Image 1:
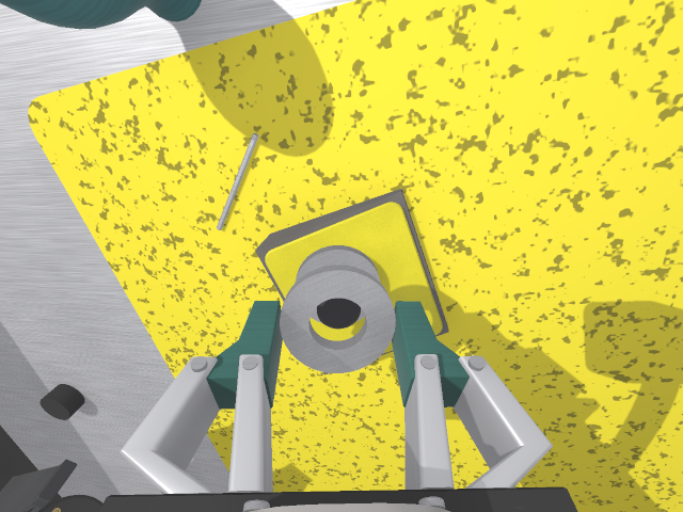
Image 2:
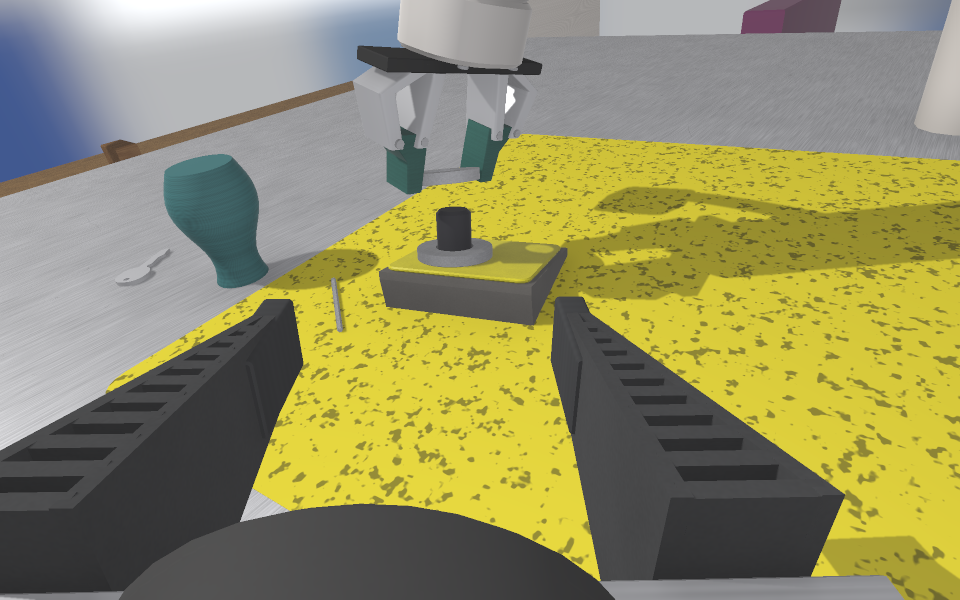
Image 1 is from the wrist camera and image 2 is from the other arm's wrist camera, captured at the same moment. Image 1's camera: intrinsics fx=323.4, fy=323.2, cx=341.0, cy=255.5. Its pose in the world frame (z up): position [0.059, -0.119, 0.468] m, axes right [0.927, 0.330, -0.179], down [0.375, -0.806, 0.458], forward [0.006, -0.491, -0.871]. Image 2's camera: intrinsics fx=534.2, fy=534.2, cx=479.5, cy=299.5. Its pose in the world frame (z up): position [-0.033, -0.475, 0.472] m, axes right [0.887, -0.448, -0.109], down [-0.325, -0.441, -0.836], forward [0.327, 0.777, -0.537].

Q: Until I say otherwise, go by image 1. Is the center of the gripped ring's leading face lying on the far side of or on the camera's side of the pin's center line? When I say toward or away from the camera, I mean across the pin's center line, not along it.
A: Camera's side
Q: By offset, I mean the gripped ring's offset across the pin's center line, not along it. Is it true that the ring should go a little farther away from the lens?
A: Yes
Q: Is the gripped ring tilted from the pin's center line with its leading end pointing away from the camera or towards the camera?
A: Away
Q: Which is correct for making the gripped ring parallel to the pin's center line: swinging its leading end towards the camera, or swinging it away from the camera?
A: Towards
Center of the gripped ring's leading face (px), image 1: [337, 316]
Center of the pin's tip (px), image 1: [338, 312]
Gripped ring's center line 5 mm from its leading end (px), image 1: [338, 323]
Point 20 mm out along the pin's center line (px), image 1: [340, 341]
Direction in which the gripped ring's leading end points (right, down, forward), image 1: [-0.04, -0.30, 0.95]
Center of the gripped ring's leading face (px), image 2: [441, 181]
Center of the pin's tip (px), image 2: [453, 209]
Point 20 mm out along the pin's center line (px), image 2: [451, 173]
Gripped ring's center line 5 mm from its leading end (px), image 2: [440, 172]
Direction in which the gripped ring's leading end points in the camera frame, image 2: [0.08, 0.96, 0.28]
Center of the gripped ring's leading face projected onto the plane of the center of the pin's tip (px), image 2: [442, 207]
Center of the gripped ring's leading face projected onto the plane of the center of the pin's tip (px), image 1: [336, 297]
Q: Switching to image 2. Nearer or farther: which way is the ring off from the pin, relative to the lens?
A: Farther
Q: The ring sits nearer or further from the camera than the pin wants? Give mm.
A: Further, 5 mm.
